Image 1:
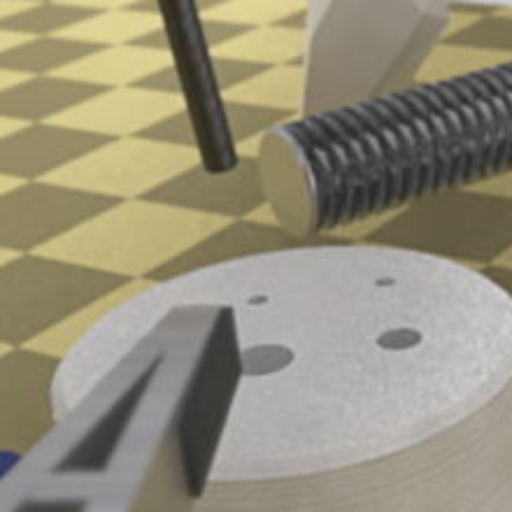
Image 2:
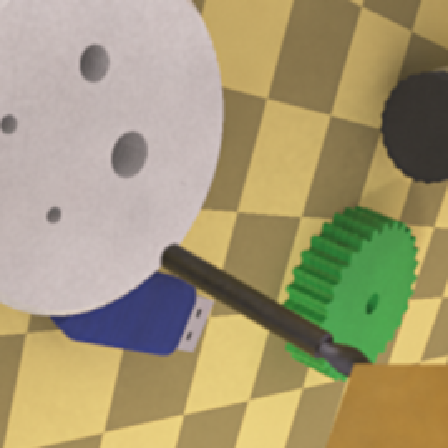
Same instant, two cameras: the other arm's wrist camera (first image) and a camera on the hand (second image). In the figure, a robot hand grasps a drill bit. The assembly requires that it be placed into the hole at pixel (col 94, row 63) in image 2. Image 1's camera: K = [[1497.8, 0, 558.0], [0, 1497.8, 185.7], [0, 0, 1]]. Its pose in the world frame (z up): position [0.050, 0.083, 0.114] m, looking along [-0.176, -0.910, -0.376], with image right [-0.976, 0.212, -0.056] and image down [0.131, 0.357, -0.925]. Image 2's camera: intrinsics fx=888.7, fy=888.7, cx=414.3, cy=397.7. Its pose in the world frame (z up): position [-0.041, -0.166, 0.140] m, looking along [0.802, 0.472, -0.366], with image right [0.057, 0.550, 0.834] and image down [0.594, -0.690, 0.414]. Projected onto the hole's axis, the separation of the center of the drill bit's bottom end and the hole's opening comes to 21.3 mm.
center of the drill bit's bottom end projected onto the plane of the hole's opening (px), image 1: [244, 314]

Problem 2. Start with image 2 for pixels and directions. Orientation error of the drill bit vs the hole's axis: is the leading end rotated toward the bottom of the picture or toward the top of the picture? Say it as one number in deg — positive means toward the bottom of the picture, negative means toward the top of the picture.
-4

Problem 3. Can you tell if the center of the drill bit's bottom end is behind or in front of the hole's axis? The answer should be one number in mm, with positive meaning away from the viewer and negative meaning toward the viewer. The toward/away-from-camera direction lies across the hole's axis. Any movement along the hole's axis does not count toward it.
7.1
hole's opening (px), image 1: [399, 339]
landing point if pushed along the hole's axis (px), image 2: [75, 210]
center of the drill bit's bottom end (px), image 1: [222, 168]
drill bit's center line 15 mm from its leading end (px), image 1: [192, 60]
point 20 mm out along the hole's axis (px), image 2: [188, 100]
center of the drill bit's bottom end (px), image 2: [168, 254]

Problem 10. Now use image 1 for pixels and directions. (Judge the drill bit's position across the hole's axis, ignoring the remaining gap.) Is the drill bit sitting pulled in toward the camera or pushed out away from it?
Pushed out away from the camera, 13.7 mm.
